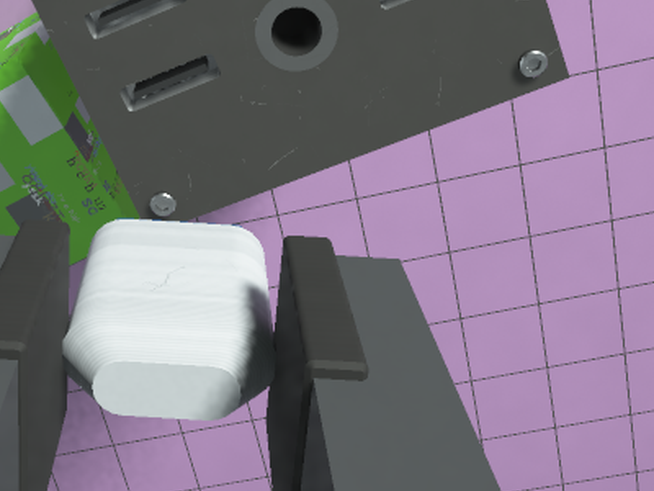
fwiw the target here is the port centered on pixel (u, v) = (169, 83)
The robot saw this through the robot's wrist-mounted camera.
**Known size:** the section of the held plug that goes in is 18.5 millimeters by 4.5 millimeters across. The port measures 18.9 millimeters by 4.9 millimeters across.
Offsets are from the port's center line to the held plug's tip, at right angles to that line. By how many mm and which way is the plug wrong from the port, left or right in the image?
4.8 mm right
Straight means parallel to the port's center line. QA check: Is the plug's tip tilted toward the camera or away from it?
The tip is tilted 3° away from the camera.
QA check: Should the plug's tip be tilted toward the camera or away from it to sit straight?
The tip should be tilted 3° toward the camera.
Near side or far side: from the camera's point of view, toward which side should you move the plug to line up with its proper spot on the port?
Near side
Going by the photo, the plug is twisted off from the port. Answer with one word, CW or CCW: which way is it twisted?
CW
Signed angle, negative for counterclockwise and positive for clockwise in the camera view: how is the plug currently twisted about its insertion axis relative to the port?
27°
